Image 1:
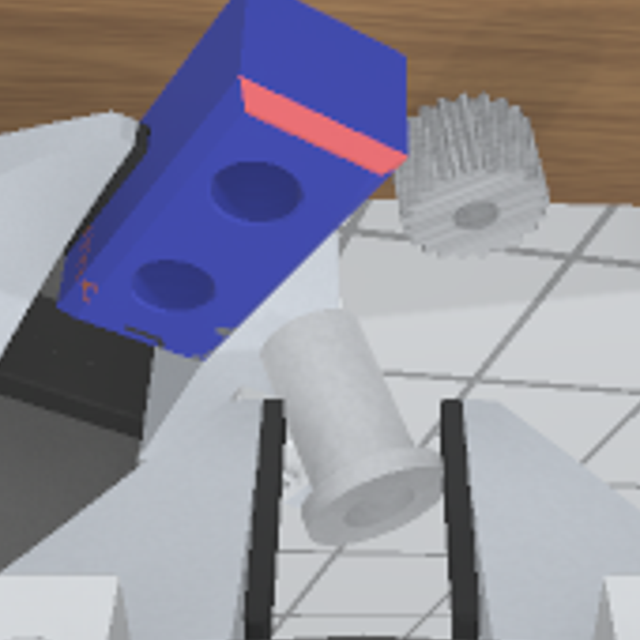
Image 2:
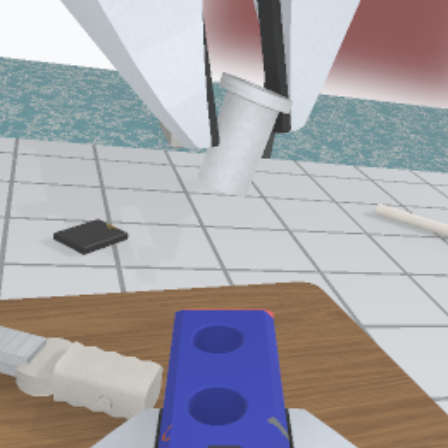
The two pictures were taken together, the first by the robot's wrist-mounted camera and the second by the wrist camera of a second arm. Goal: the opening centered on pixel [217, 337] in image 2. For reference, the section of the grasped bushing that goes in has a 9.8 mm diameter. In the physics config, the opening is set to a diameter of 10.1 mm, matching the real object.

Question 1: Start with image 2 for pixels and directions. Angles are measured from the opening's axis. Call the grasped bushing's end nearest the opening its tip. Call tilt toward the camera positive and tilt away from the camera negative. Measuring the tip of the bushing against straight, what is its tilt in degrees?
+7°
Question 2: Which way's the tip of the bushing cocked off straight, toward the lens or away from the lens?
Toward
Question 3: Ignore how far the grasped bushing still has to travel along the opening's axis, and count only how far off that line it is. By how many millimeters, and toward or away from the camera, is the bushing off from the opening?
11.6 mm away from the camera.
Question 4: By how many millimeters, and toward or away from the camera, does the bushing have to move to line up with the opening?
11.6 mm toward the camera.
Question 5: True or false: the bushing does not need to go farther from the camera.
True
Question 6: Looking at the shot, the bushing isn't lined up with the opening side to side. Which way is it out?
Right
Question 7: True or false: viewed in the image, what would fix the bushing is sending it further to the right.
False
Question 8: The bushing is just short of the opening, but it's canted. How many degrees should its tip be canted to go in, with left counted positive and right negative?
-21°
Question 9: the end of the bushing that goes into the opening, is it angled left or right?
left
